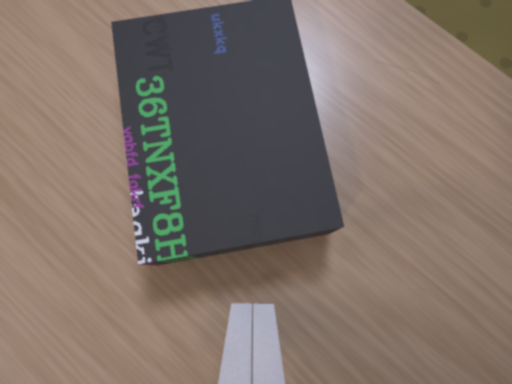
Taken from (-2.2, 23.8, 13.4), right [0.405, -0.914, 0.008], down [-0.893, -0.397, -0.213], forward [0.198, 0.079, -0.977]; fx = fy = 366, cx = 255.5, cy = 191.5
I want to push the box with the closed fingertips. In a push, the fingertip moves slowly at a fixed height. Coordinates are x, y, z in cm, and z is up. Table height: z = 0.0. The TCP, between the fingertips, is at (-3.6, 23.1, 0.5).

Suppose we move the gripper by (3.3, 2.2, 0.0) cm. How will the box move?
It slides along with almost no turn.
